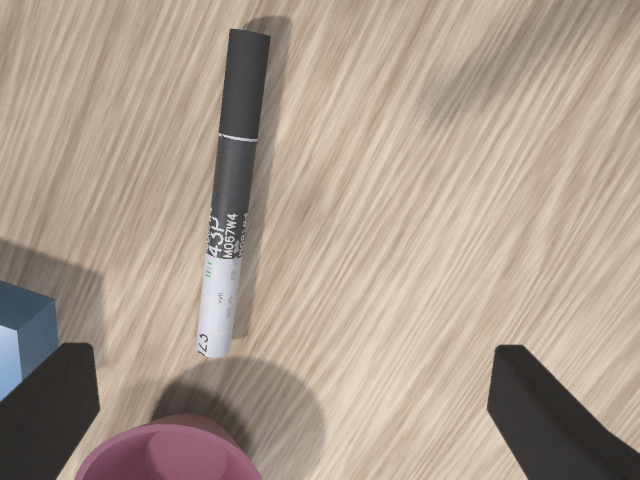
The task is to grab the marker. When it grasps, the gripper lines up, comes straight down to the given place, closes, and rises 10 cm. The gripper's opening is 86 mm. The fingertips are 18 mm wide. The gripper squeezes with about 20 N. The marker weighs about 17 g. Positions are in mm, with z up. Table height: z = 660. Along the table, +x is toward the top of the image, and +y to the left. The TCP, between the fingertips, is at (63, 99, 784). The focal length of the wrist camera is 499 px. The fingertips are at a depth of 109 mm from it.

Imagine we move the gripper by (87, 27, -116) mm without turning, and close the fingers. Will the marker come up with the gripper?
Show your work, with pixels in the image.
Open fingertips: (113, 15) and (336, 23)
Their height above the table: 9 mm
Way in: clear.
The fingers overlap it by 7 mm from their tips.
Width at the pads: 16 mm
Once gripped, the pads press on it about 5° from head-on.
Weight: about 17 g
Center of mass: (230, 204), 68 mm horizontally from the middle of where it's gripped
The pads can hold that.
Answer: Yes

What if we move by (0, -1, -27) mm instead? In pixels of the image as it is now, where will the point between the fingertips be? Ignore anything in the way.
(300, 323)
